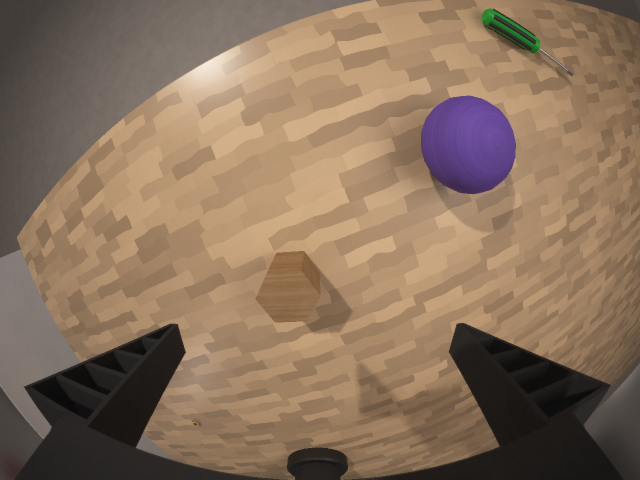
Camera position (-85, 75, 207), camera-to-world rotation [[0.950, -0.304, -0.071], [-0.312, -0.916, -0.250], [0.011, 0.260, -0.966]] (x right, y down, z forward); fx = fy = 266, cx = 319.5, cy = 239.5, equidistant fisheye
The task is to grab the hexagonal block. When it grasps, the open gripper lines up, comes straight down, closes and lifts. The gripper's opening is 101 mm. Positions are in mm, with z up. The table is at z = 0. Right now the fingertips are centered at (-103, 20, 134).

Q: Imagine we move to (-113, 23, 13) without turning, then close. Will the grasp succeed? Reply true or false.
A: false

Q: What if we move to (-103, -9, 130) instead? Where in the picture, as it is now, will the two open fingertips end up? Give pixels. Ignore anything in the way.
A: (220, 386) and (451, 379)

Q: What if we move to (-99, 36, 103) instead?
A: (202, 267) and (428, 267)
